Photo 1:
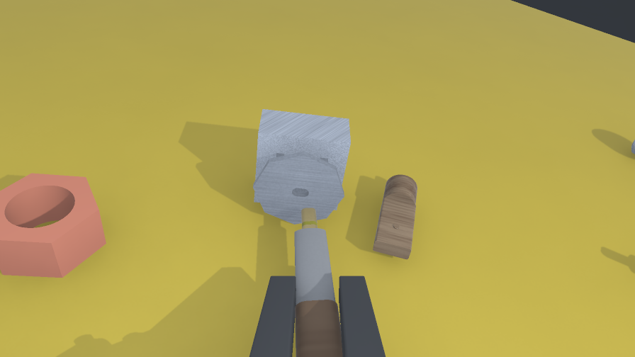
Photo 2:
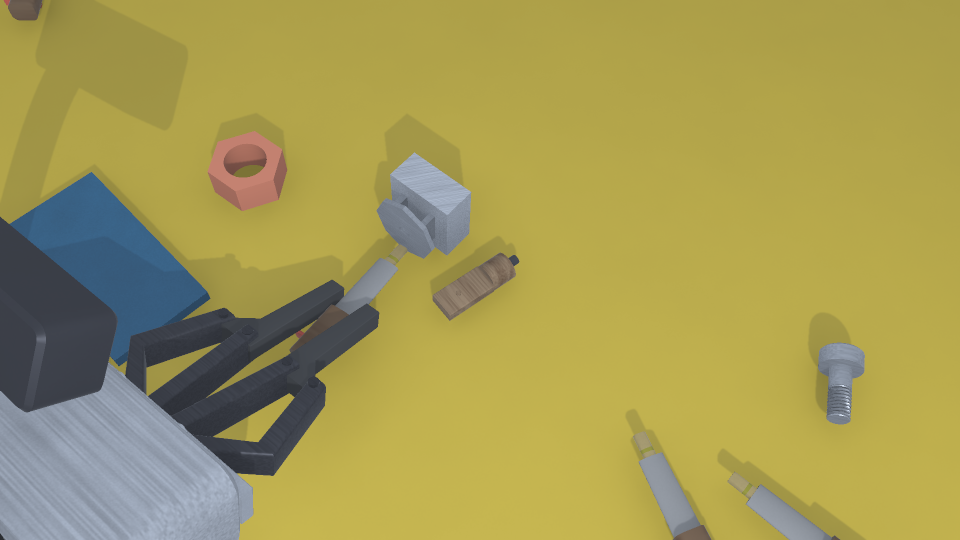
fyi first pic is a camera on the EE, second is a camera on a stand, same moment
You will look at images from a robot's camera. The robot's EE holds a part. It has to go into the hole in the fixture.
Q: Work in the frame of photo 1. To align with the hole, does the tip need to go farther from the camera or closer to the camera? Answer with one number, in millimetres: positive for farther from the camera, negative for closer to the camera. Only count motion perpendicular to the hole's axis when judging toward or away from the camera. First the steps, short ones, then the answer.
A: Photo 1: tip at (308, 211), hole at (300, 192)
Photo 2: tip at (403, 247), hole at (404, 231)
Let g be the gap along the axis, d the offset away from photo 1's camera, and s the offset to the right in photo 1
s ≈ 3.3 mm
In photo 1 it looks 6.7 mm out along the axis: 0.66 g + 0.76 d - 0.01 s = 6.7
In photo 2 it looks 5.7 mm out along the axis: 0.92 g + 0.34 d - 0.19 s = 5.7
Solving: g = 5.3 mm, d = 4.3 mm
=> -4.3

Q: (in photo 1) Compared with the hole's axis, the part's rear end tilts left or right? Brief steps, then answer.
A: Tip at (308, 211)
50 mm back along its center line: (317, 328)
If it were straight, that would be at (304, 327)
The difference has a component of 13.1 px right
At about 3.41 px/mm, that's 13.1 / 3.41 = 3.8 mm
Its rear end leans asin(3.8 / 50) = 4° that way, so its tip points left
=> right

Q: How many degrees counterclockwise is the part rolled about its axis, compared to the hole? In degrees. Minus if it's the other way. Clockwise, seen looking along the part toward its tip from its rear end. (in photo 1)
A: 7

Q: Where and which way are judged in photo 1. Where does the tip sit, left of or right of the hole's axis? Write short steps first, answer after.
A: Tip at (308, 211), hole at (300, 192)
Gap along the axis ≈ 5.2 mm
Pushed straight in, it lands at (308, 201)
Its miss has a component of 8.7 px right
Scale that way ≈ 2.64 px/mm
Offset = 8.7 / 2.64 = 3.3 mm
=> right
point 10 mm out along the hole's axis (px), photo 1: (299, 210)
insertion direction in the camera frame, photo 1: [0.01, -0.63, 0.78]
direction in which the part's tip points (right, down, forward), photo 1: [-0.07, -0.64, 0.76]
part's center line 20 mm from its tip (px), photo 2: (376, 277)
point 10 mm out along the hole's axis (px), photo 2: (390, 245)
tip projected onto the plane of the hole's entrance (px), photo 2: (410, 240)
